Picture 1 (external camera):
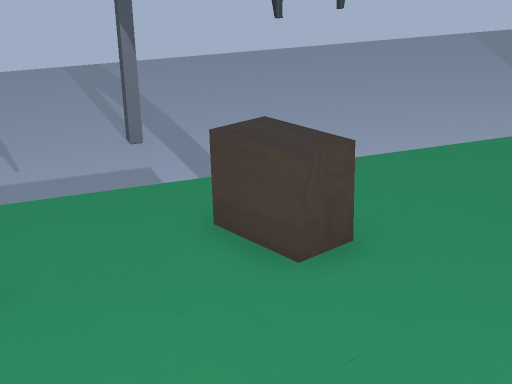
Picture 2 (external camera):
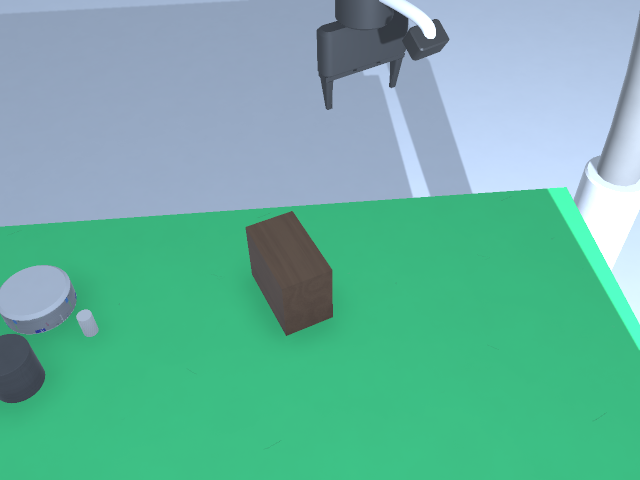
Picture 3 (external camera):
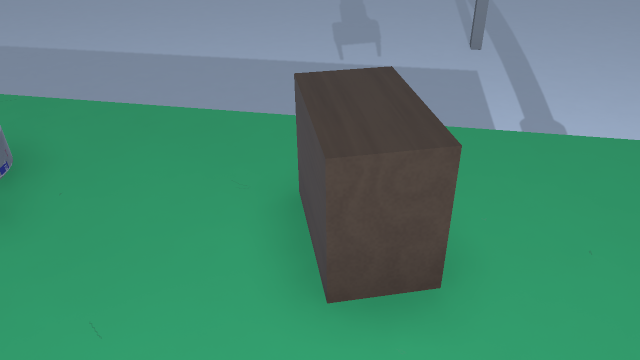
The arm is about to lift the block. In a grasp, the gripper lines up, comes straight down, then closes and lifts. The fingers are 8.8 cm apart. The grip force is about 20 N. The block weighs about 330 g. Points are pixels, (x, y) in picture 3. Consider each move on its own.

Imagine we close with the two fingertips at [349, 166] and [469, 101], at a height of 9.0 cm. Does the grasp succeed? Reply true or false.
false

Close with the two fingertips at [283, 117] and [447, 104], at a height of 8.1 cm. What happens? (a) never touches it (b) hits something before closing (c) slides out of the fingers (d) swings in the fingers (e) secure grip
e

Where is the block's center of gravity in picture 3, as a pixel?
[362, 173]

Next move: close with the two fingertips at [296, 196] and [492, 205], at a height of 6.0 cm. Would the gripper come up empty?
Yes

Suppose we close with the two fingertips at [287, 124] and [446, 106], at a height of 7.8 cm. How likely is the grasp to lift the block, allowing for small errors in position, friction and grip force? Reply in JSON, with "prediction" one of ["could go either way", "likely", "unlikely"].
{"prediction": "likely"}

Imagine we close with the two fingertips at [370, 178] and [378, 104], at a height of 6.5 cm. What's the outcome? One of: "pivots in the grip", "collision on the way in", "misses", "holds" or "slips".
collision on the way in

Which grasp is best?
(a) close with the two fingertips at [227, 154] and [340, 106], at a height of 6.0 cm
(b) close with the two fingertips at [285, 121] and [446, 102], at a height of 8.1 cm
(b)

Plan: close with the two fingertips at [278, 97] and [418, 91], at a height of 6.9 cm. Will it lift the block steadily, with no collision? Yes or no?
Yes

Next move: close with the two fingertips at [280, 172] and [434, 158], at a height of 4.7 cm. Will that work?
Yes.

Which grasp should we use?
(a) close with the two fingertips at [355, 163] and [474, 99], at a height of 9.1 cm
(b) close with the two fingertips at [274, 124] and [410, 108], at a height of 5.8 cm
(b)
